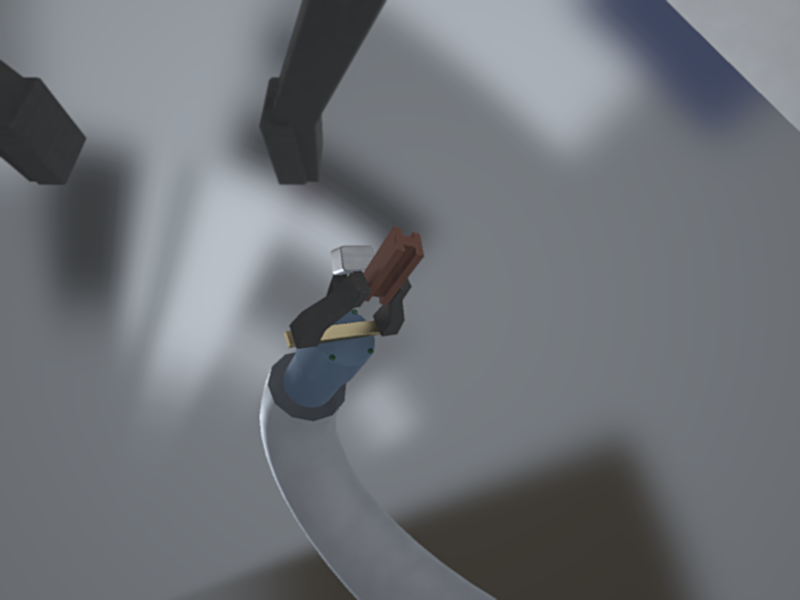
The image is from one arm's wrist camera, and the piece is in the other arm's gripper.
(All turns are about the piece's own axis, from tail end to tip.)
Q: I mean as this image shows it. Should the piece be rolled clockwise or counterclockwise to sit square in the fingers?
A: counterclockwise
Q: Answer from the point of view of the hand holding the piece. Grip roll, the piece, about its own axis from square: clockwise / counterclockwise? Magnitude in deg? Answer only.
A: counterclockwise, 18 deg
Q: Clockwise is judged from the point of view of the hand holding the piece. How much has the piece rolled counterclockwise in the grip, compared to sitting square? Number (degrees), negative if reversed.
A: 18
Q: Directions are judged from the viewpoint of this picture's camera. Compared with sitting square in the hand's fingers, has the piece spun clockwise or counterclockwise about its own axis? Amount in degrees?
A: clockwise, 18 deg
